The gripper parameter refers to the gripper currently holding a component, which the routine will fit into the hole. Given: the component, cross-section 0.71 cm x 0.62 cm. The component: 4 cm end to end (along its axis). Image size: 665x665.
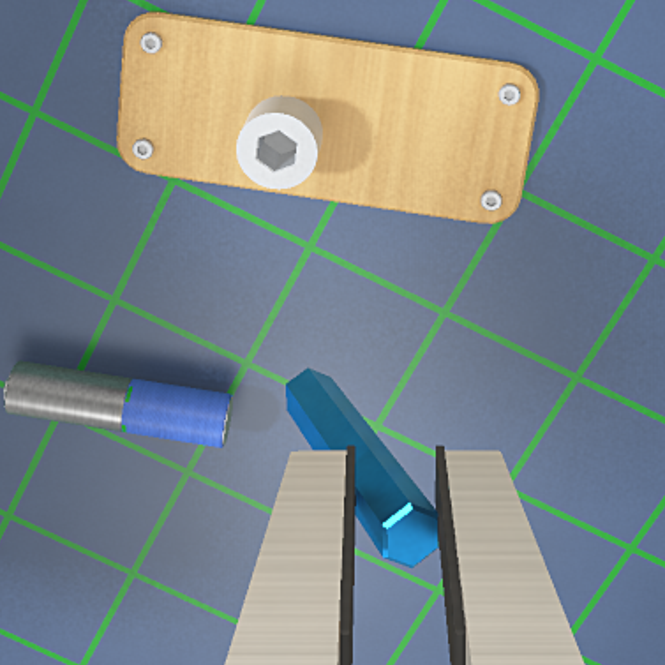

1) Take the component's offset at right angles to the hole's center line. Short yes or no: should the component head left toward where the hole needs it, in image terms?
Yes
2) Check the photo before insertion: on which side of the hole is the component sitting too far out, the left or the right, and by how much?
The right, 15 mm
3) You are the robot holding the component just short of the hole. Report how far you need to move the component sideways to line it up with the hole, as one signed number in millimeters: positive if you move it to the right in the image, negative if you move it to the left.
-15 mm
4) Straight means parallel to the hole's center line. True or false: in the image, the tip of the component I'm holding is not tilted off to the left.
False
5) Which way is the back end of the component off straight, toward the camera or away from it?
Toward the camera, by 16°.
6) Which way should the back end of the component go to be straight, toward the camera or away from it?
Away from the camera, by 16°.
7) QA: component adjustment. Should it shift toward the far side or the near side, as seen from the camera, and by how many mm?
Near side, 4 mm
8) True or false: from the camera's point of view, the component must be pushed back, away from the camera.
False
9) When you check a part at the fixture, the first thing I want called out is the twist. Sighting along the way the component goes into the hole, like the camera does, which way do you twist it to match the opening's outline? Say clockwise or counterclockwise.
clockwise
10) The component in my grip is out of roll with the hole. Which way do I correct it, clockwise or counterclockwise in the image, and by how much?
Clockwise, by 8°.
